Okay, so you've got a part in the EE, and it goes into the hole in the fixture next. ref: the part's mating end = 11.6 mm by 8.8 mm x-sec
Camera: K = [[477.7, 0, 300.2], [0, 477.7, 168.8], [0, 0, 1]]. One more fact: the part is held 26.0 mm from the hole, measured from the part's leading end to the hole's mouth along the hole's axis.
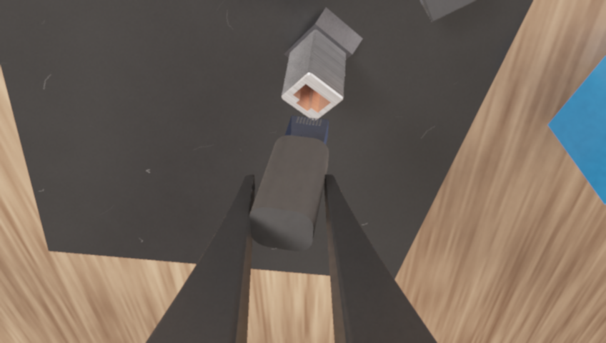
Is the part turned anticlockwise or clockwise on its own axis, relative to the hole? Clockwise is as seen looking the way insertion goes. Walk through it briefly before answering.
Across its tip, its midline runs from (291, 123) to (328, 128)
Matched to the hole, that would run from (296, 114) to (323, 137)
So it's rolled about 40° anticlockwise
=> anticlockwise
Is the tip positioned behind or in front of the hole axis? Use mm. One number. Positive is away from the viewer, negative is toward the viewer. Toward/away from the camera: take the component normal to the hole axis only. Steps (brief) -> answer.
Tip at (309, 125), hole at (311, 98)
Gap along the axis ≈ 26.0 mm
Pushed straight in, it lands at (316, 73)
Its miss has a component of 25.2 px toward the viewer
Scale that way ≈ 2.2 px/mm
Offset = 25.2 / 2.2 = 11.5 mm
=> -11.5
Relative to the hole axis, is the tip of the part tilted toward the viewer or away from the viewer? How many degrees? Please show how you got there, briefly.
Tip at (309, 125)
30 mm back along its center line: (292, 189)
If it were straight, that would be at (299, 202)
The difference has a component of 10.9 px toward the viewer
At about 2.27 px/mm, that's 10.9 / 2.27 = 4.8 mm
Its tail end leans asin(4.8 / 30) = 9° that way, so its tip points away from the viewer
=> 9 degrees away
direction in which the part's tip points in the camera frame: [0.17, -0.63, 0.76]
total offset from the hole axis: 11.4 mm
